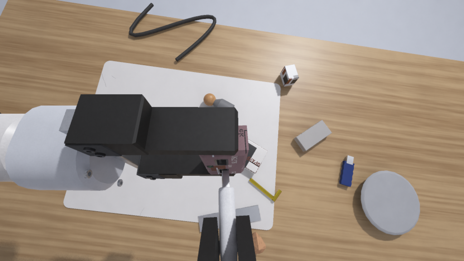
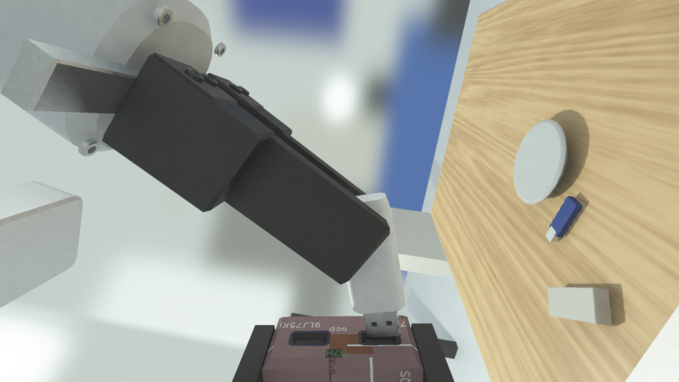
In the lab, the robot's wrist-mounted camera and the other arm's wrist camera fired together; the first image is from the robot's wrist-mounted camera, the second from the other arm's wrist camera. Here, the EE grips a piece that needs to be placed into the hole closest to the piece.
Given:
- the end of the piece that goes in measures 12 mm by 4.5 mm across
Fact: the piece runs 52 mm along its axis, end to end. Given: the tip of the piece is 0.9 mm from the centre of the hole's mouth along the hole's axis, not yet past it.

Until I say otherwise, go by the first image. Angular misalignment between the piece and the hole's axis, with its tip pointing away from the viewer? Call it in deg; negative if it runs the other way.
+8

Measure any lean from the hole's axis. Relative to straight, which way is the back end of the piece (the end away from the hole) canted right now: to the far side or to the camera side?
Camera side

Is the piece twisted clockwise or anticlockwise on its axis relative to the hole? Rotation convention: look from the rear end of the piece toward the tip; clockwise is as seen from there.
Clockwise

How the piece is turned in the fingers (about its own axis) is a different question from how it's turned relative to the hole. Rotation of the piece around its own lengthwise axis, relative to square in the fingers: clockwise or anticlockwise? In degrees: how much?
Clockwise, 6 degrees

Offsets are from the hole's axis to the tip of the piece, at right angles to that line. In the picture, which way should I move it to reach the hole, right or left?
left

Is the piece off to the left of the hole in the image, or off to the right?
It's off to the right.

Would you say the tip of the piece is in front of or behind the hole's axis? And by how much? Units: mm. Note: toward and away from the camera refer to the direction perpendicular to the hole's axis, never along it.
Behind, 2 mm

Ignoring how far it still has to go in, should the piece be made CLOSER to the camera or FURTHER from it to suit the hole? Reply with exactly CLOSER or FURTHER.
CLOSER

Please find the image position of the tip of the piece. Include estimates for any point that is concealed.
(225, 172)

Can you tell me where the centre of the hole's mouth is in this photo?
(223, 171)

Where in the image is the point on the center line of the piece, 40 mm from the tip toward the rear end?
(227, 238)

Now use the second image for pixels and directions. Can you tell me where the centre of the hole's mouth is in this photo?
(379, 337)

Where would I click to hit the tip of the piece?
(383, 333)

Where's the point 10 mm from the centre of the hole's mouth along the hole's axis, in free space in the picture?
(378, 313)

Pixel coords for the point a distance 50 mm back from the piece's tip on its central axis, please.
(361, 203)

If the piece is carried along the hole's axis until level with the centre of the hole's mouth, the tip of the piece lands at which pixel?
(383, 335)

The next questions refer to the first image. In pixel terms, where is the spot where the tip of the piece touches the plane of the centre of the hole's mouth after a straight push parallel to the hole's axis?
(225, 171)

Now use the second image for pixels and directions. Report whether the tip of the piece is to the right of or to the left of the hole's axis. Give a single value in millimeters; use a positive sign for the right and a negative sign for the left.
+2

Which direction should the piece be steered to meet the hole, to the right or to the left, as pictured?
It should be steered to the left.
